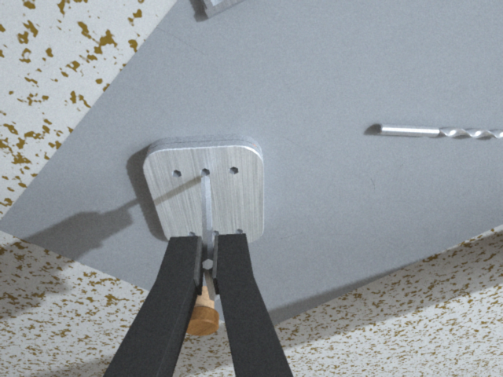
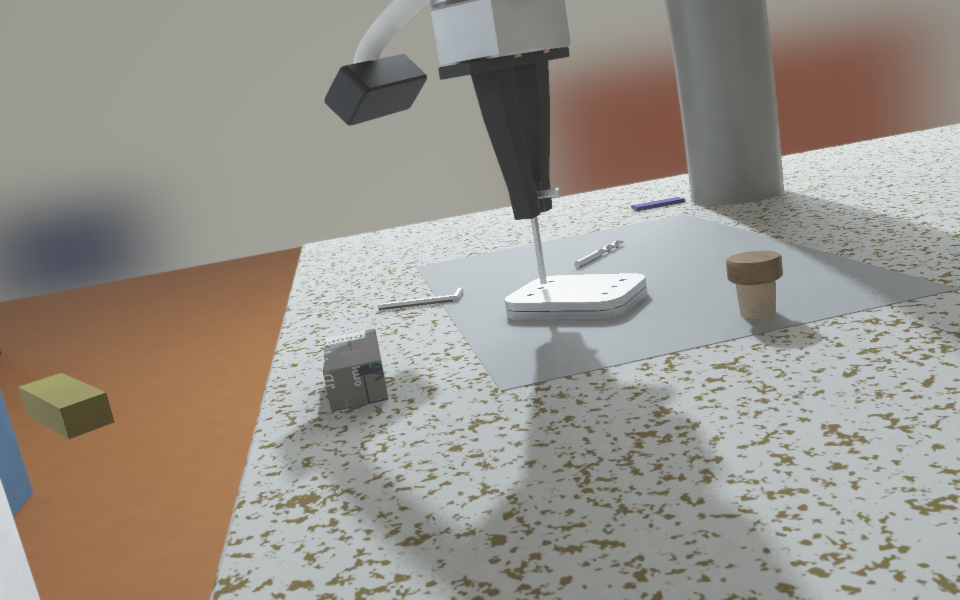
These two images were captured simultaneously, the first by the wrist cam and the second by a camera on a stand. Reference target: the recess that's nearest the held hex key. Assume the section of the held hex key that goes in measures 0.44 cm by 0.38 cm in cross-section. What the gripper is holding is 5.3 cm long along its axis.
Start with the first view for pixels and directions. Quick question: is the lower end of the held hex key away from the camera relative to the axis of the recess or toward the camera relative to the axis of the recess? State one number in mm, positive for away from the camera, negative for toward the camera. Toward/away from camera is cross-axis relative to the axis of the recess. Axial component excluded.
2
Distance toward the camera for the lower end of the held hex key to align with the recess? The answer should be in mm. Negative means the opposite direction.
2
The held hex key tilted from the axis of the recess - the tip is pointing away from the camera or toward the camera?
Away
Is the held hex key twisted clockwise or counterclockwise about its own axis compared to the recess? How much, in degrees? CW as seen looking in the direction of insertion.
Unclear from this view: probably between 27° clockwise and 6° counterclockwise. A closer look or another angle would help.
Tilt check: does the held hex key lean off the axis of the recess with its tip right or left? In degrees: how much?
4° left
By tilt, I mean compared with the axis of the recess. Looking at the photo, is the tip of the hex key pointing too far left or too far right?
It's pointing too far left.
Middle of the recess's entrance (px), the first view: (205, 172)
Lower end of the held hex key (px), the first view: (205, 179)
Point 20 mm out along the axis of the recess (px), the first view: (202, 202)
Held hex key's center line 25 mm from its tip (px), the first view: (206, 216)
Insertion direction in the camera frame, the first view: [-0.06, -0.67, 0.74]
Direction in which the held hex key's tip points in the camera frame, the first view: [-0.14, -0.63, 0.76]
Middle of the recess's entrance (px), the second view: (540, 288)
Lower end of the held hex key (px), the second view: (543, 284)
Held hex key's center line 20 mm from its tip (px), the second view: (538, 249)
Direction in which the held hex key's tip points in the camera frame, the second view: [0.16, 0.98, 0.16]
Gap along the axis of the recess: 2 mm
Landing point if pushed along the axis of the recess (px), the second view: (544, 288)
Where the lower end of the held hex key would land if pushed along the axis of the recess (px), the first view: (205, 175)
